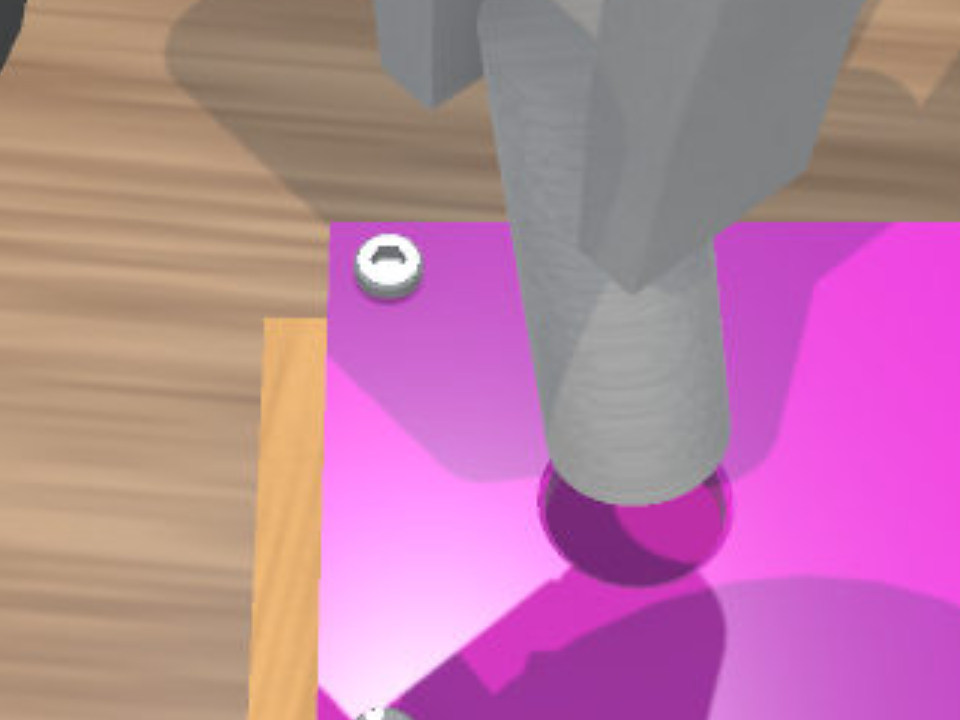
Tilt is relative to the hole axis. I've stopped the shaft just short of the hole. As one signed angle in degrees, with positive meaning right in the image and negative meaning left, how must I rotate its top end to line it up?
8°
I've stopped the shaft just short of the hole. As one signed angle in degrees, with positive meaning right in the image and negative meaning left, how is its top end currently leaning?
-8°
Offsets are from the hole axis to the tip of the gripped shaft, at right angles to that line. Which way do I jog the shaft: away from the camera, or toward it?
away
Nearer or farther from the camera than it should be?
nearer
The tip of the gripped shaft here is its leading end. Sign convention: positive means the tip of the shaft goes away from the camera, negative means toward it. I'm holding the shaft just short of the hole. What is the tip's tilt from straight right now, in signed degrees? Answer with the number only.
-5
